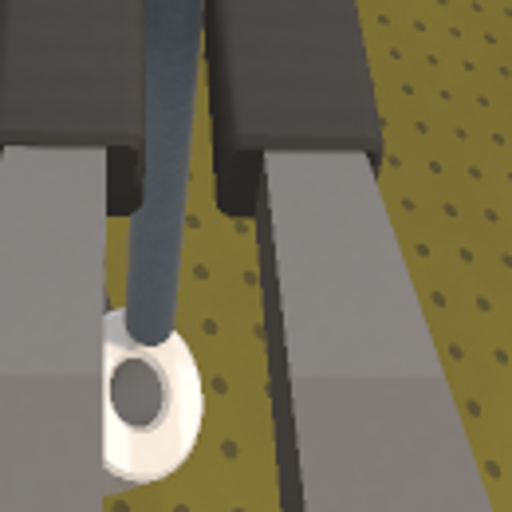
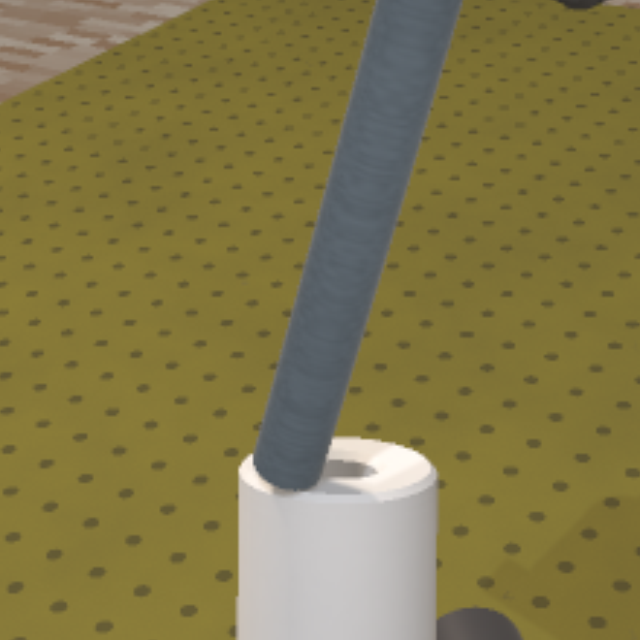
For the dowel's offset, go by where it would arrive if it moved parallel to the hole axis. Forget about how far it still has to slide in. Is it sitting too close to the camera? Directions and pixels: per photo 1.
No

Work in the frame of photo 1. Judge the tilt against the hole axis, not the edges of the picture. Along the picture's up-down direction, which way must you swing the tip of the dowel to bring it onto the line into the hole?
Upward

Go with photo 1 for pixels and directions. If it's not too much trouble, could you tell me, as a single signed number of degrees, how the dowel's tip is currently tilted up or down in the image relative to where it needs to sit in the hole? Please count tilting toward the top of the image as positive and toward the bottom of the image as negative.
-23°

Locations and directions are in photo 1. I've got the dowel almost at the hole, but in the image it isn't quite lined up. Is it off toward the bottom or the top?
top

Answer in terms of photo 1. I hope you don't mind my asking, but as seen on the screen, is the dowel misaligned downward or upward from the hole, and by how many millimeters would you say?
Upward, 4.2 mm

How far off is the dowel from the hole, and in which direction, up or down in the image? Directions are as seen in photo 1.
4.2 mm up

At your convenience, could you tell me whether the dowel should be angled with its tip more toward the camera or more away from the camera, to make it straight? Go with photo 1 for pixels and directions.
Toward

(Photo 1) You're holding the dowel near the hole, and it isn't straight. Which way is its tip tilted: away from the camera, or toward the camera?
away
